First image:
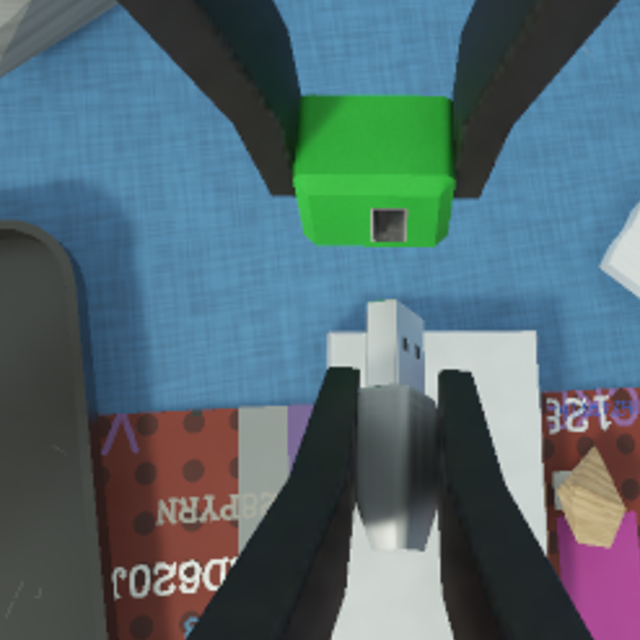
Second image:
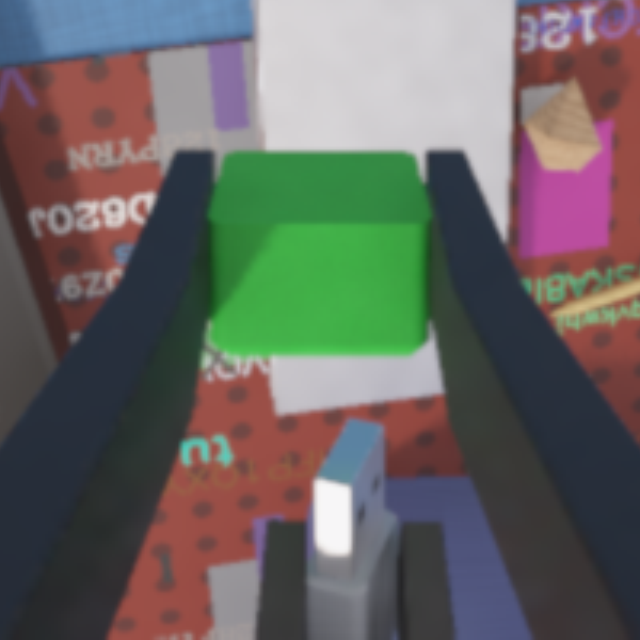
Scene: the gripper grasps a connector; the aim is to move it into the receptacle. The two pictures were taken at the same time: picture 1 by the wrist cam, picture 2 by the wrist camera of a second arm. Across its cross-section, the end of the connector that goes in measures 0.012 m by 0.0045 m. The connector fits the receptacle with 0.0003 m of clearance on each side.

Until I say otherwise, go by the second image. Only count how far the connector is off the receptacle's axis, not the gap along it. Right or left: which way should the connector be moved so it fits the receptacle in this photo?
left

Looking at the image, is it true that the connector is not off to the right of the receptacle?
No

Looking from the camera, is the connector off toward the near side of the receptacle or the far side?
Near side

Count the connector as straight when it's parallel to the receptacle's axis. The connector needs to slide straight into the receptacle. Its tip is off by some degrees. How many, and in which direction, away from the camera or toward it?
4 degrees, toward the camera.

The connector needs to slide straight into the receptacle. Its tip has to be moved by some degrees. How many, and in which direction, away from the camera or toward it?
4 degrees, away from the camera.
